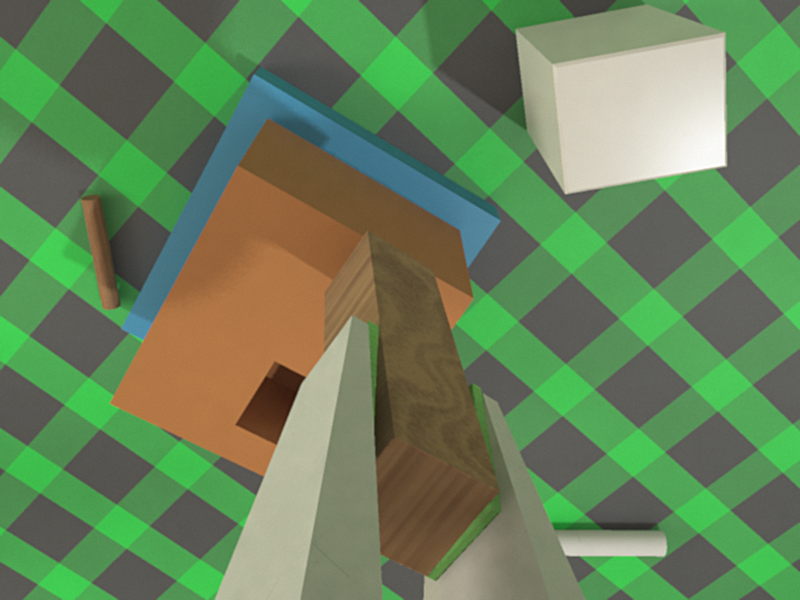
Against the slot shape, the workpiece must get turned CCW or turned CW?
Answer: CCW
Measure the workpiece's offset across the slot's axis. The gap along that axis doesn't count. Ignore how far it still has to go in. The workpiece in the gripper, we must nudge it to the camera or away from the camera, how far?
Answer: Away from the camera, 36.3 mm.
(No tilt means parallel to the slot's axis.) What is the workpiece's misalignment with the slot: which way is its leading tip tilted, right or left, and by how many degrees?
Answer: Left, 4.2 degrees
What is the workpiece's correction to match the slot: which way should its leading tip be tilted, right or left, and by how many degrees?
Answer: Right, 4.2 degrees
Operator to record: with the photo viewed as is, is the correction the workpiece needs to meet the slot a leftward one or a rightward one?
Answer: Leftward
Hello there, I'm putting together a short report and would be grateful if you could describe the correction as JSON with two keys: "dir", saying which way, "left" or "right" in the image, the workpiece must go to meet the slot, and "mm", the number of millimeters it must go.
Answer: {"dir": "left", "mm": 13.1}
